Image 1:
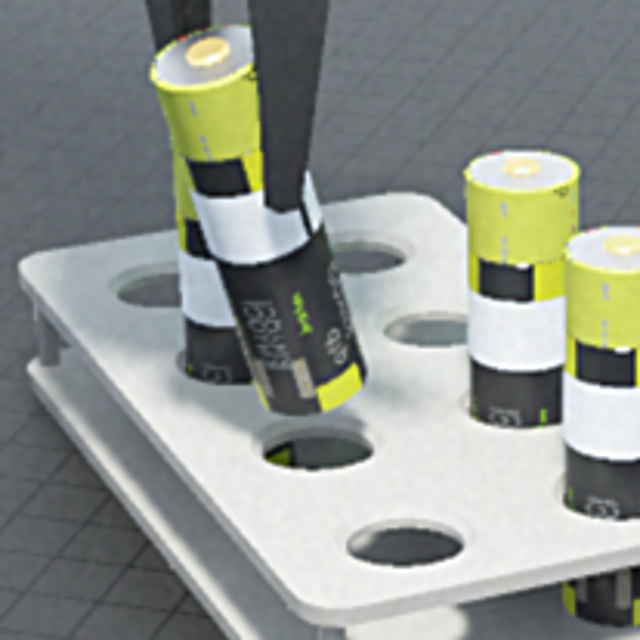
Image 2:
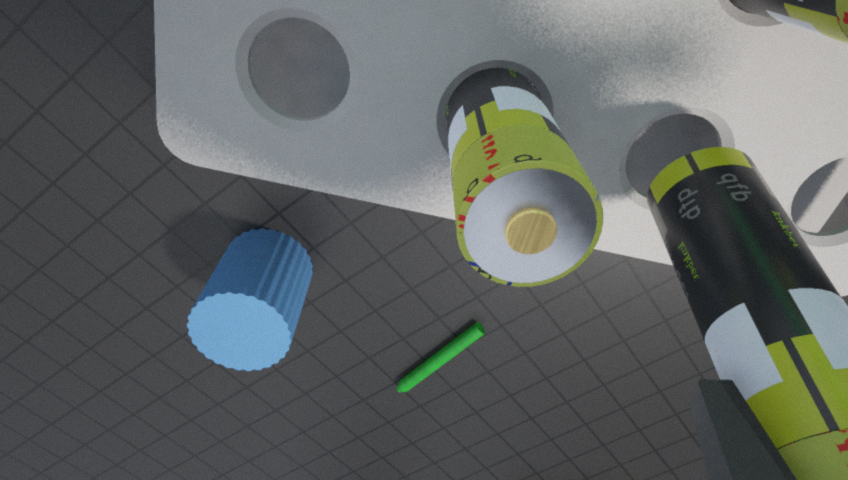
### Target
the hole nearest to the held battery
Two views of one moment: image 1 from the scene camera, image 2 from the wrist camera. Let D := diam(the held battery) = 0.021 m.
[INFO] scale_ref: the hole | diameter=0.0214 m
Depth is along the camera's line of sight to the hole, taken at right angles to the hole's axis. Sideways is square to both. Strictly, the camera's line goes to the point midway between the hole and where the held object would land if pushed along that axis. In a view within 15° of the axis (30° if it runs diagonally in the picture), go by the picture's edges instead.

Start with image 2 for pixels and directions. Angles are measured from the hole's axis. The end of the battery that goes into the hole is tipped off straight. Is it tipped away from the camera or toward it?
toward
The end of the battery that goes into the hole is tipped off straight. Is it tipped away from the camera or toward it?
toward
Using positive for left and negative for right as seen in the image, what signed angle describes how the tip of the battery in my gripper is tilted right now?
-11.6°
